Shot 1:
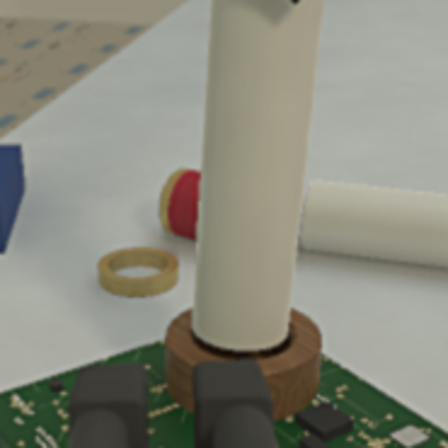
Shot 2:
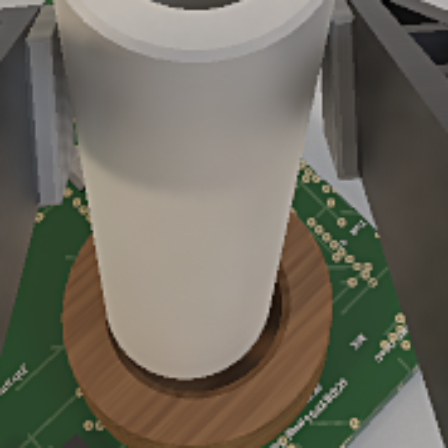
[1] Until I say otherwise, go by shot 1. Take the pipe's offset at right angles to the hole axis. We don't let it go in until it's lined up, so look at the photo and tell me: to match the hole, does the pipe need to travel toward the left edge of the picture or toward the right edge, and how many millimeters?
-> Toward the right edge, 1.0 mm
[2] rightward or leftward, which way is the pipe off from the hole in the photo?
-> leftward
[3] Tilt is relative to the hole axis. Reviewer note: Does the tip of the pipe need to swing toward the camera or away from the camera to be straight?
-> The tip needs to swing 2° away from the camera.
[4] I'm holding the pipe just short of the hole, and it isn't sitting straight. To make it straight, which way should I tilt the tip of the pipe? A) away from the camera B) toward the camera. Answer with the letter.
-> A
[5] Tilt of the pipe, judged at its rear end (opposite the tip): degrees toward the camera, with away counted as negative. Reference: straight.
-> -2°
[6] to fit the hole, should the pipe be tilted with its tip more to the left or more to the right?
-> right
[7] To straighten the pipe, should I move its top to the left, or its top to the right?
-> Top to the left
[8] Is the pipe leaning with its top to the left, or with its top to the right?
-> Top to the right
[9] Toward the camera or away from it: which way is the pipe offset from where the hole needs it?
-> Toward
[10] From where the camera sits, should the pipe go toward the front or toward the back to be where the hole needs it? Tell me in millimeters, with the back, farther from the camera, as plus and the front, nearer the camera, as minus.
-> +1.4 mm
